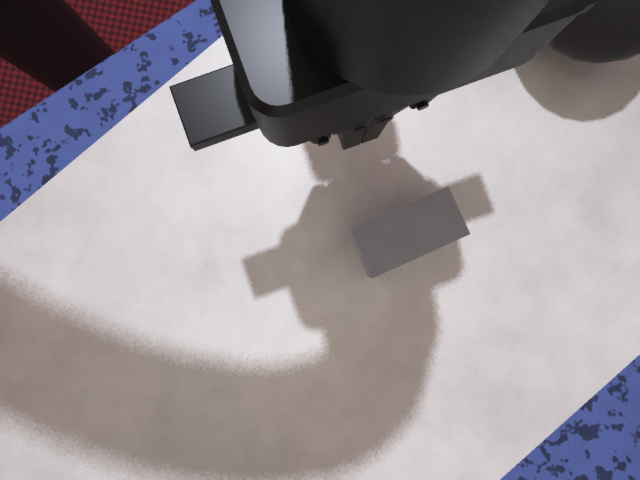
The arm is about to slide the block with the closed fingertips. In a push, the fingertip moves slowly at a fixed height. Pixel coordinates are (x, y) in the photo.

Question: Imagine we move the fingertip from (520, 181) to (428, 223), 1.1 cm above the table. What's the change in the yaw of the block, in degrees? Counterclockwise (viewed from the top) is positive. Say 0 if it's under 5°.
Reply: 0
